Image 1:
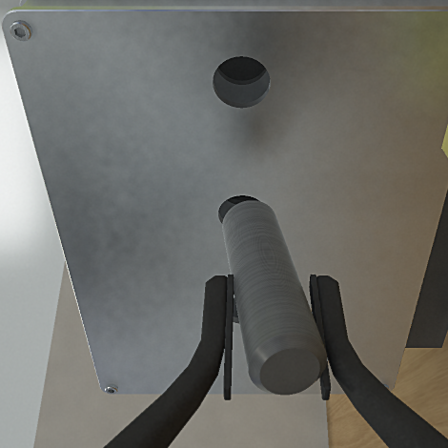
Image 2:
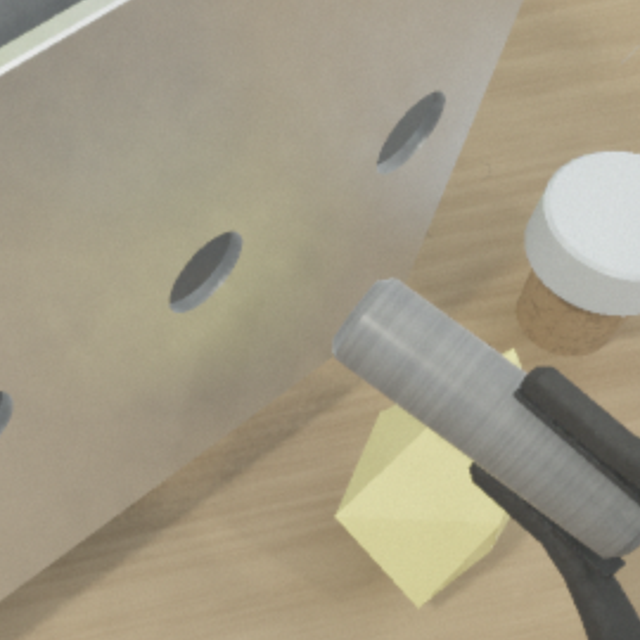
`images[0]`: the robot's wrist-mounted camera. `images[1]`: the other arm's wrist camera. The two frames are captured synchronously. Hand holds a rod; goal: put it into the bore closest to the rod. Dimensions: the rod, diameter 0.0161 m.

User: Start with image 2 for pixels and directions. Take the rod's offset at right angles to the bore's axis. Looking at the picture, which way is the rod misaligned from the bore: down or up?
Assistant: Up
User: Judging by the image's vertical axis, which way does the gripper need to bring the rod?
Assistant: Down
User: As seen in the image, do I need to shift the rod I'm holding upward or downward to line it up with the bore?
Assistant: downward
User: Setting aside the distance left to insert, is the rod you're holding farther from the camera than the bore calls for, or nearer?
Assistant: Farther
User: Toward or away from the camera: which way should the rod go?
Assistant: Toward the camera
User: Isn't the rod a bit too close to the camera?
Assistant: No
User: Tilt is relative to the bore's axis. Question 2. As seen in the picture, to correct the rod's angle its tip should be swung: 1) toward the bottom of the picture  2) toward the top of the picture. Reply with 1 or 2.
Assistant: 2
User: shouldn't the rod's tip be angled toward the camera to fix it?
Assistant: no
